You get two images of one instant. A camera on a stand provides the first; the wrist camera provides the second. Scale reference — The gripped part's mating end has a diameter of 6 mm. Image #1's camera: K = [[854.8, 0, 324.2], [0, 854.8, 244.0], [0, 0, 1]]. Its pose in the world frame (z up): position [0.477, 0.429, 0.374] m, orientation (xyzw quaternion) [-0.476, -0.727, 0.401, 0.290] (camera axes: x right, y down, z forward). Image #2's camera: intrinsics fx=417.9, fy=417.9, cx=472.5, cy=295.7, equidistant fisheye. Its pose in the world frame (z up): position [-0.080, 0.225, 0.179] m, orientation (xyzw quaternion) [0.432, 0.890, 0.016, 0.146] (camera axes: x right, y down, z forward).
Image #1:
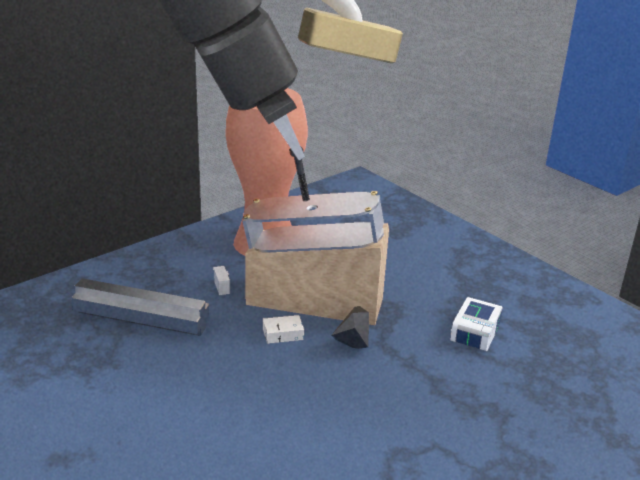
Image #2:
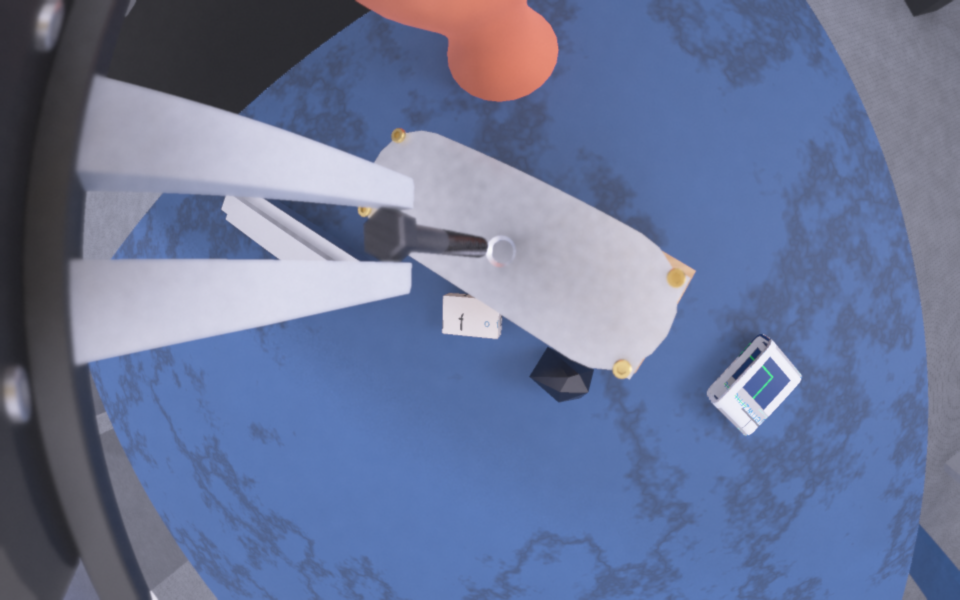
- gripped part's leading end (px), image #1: (306, 200)
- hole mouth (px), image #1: (312, 207)
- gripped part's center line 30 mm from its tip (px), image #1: (299, 164)
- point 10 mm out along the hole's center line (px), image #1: (310, 196)
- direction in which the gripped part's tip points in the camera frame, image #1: [0.17, 0.87, 0.46]
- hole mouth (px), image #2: (500, 251)
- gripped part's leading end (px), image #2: (479, 247)
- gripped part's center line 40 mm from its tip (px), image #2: (391, 235)
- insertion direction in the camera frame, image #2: [0.43, -0.05, 0.90]
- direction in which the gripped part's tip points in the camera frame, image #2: [0.43, -0.05, 0.90]
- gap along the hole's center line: 7.2 mm
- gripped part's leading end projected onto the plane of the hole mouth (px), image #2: (489, 248)
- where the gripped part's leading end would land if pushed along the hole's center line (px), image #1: (307, 208)
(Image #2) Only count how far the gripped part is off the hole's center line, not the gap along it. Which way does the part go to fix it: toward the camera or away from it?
Toward the camera, 3.5 mm.
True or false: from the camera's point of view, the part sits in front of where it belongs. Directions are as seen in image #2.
False
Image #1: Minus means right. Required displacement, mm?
-3.5 mm
